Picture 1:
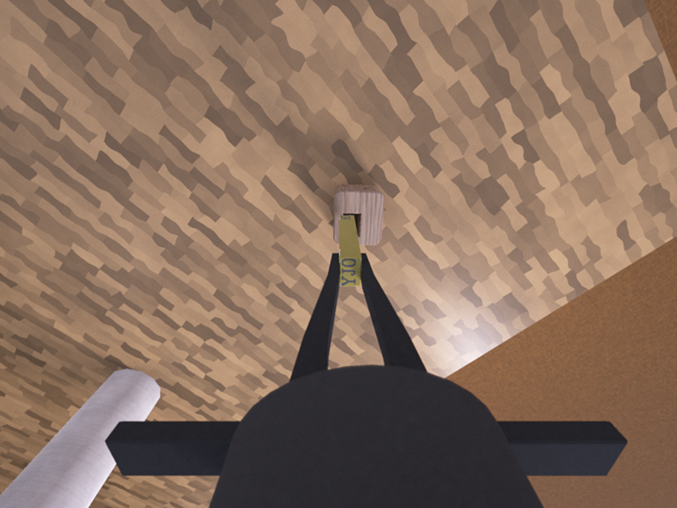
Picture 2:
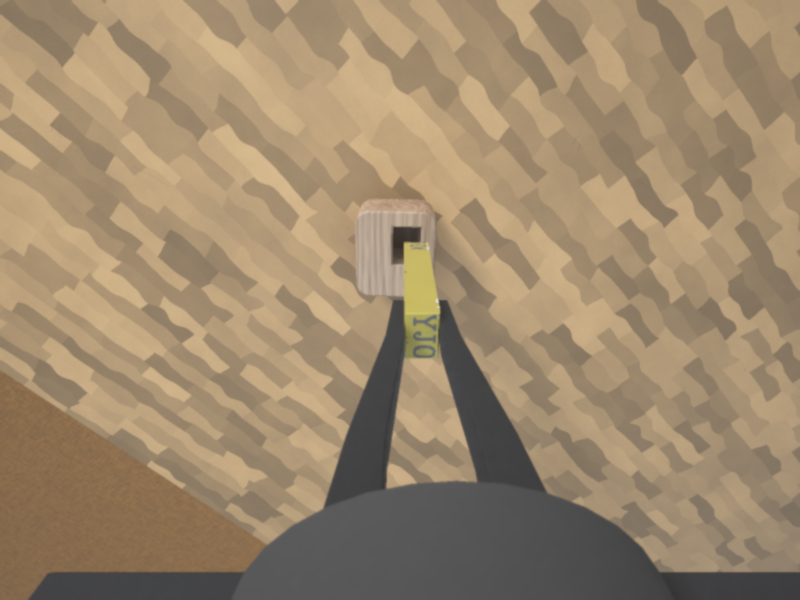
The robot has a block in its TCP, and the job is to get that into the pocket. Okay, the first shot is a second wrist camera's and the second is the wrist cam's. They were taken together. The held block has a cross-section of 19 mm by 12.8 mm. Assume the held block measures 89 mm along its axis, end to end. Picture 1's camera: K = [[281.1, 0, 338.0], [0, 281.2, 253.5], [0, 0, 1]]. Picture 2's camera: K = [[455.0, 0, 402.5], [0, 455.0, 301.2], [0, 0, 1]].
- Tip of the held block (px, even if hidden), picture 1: [346, 225]
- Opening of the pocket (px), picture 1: [351, 225]
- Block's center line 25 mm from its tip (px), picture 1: [347, 235]
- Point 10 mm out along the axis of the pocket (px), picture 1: [351, 228]
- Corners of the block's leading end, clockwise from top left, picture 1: [339, 215], [353, 215], [352, 235], [339, 235]
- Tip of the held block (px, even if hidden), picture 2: [415, 259]
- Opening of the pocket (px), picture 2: [406, 246]
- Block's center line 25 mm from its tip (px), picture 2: [417, 275]
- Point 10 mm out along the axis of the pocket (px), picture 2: [406, 252]
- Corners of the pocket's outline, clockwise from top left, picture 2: [392, 227], [421, 227], [419, 265], [392, 264]
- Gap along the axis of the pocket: 12 mm
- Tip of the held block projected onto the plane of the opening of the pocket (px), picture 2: [415, 252]
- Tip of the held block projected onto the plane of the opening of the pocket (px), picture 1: [346, 221]
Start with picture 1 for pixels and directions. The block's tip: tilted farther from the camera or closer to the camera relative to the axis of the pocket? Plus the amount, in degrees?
0 degrees
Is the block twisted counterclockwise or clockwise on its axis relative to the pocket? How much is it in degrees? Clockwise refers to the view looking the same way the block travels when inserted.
1 degree counterclockwise
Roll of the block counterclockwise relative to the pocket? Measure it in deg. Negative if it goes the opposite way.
1
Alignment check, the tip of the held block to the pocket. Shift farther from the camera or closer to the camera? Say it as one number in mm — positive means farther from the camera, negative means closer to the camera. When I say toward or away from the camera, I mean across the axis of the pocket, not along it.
4
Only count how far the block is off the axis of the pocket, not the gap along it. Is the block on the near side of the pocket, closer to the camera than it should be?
Yes
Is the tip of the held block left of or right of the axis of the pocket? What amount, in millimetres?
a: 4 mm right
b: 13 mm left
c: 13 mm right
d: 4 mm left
d
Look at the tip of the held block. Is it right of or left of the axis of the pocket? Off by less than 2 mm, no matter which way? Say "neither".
Left
